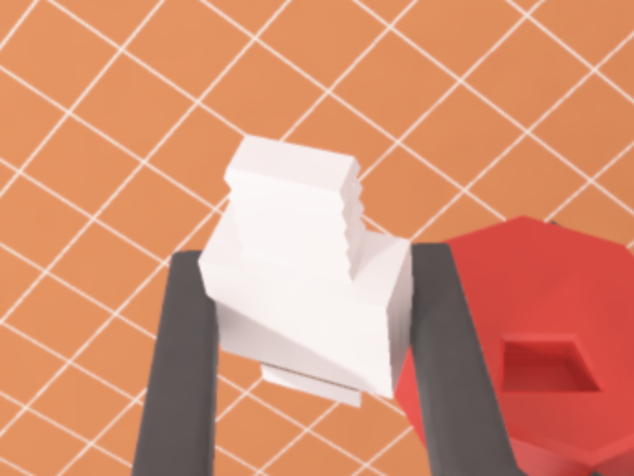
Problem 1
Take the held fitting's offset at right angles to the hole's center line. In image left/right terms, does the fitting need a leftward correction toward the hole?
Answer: No
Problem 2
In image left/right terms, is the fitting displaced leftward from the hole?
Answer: Yes
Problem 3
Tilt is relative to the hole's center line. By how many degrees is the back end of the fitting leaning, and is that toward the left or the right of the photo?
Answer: 7°, toward the left.
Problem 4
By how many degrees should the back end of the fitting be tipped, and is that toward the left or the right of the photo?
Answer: 7°, toward the right.
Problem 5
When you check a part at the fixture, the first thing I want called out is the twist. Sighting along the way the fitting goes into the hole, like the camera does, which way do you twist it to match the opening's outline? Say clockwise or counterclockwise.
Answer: counterclockwise
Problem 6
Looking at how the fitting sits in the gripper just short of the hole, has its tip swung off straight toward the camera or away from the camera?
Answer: Its tip has swung 6° away from the camera.
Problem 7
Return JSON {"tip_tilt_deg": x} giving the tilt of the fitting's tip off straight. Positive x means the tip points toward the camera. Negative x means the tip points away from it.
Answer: {"tip_tilt_deg": -6}
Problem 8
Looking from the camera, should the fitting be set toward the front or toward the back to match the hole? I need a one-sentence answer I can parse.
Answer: It should be set toward the back.
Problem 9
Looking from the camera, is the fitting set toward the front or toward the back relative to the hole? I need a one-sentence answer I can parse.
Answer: It is set toward the front.
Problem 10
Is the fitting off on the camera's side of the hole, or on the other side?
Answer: the camera's side
